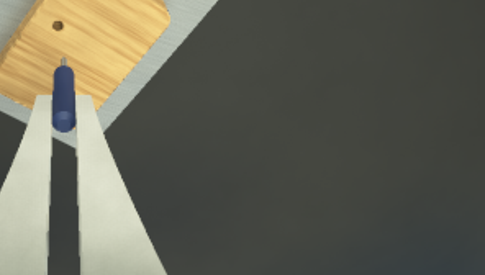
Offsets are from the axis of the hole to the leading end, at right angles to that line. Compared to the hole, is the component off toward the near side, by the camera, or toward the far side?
Toward the far side, 4 mm.
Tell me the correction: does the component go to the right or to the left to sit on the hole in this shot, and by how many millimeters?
To the left, 2 millimeters
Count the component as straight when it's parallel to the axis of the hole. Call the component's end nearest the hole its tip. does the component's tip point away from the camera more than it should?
yes
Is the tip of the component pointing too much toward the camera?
No
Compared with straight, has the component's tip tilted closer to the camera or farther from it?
Farther from the camera.
